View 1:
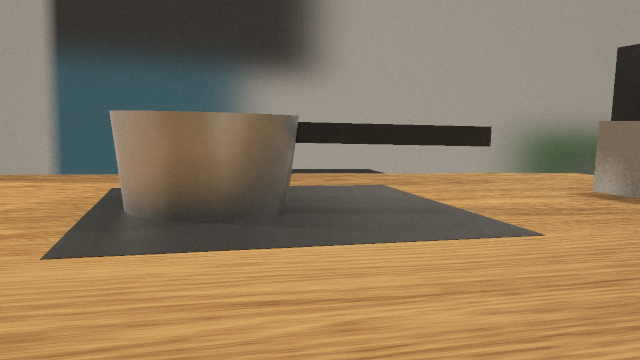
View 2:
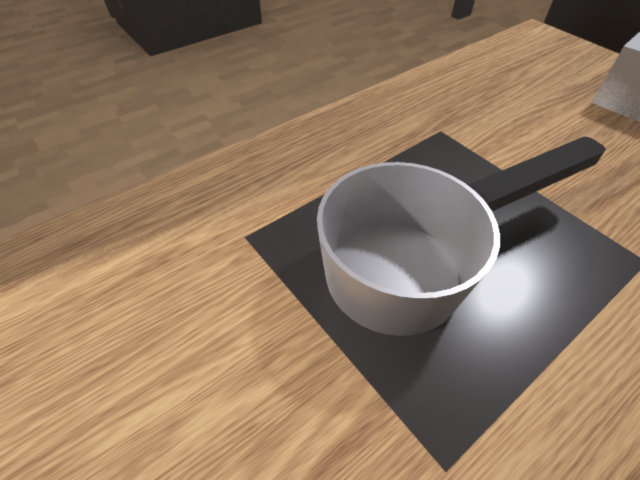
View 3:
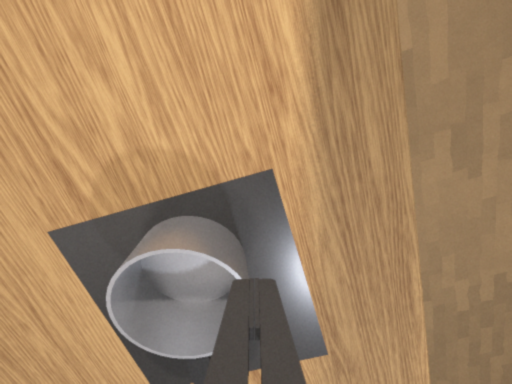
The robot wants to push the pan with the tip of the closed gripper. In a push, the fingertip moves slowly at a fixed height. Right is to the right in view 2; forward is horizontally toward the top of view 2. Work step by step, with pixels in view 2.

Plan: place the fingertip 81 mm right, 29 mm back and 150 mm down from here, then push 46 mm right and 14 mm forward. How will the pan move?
Center of mass: [409, 249]
Path: [302, 263] to [367, 248]
Looking along the push, its line passes 2 mm right of the center of mass.
That leaves almost no lever to turn it.
Answer: It slides along with almost no turn.
